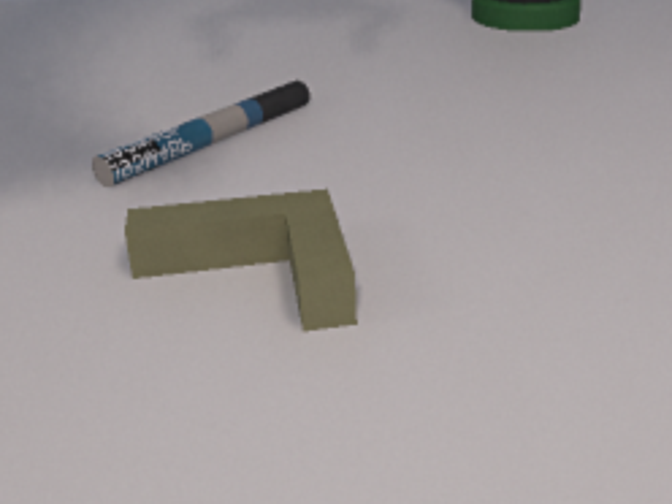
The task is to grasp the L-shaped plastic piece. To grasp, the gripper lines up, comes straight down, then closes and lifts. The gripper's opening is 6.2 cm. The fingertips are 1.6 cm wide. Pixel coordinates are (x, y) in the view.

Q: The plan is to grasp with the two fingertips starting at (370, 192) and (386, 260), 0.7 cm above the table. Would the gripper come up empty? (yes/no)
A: yes
